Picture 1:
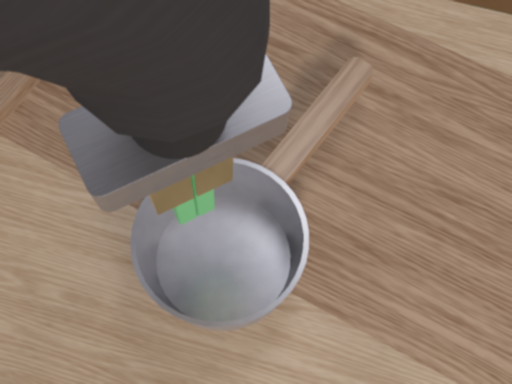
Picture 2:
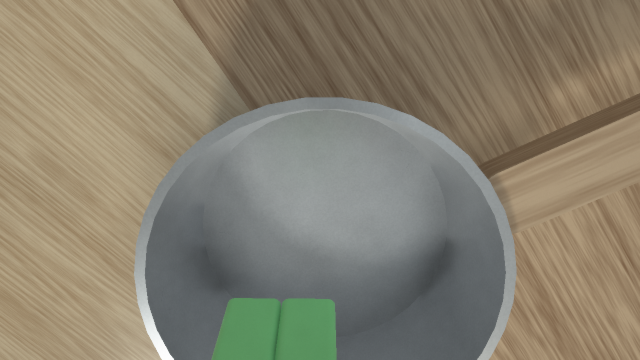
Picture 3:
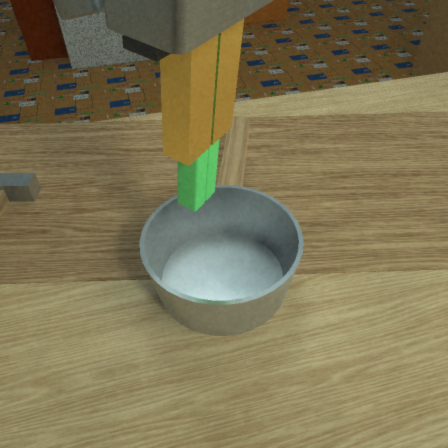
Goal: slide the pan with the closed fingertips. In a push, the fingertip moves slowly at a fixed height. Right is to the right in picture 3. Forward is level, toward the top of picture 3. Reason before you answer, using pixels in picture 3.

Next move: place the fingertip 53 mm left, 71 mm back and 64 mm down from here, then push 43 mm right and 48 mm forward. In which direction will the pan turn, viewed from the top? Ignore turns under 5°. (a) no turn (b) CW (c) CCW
Center of mass: [223, 254]
Path: [120, 337] to [187, 280]
Looking along the push, its line passes 3 mm right of the center of mass.
That leaves almost no lever to turn it.
Answer: a
